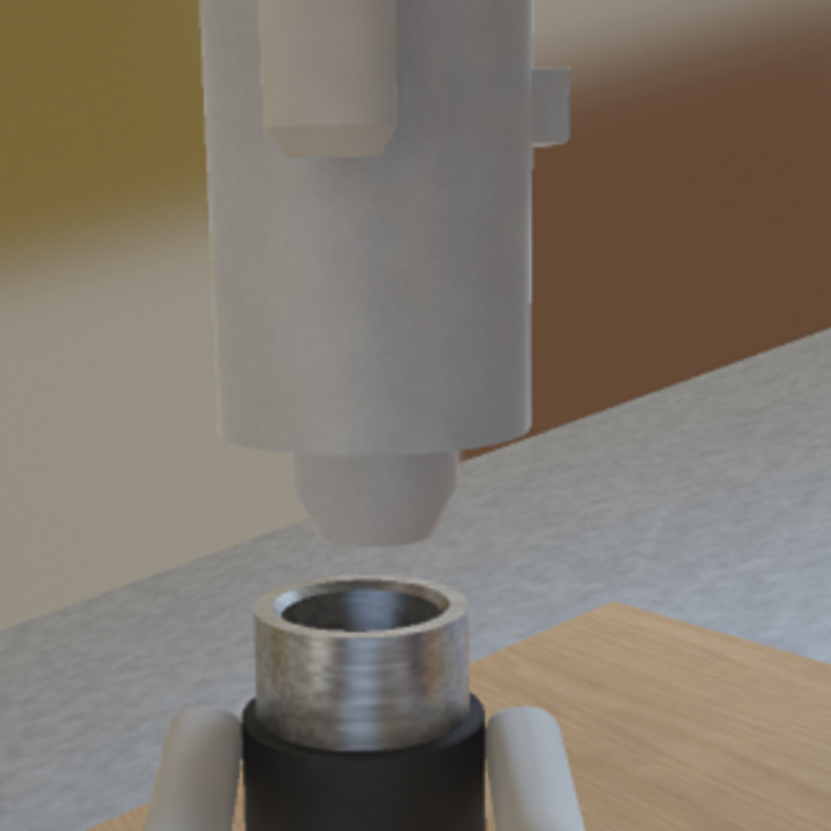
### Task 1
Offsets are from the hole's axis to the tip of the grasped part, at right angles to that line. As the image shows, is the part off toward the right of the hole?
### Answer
Yes
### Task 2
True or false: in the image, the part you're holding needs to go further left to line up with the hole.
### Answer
True
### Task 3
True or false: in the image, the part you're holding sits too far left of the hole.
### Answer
False
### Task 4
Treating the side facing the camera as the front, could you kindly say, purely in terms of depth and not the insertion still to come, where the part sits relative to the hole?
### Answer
In front of it
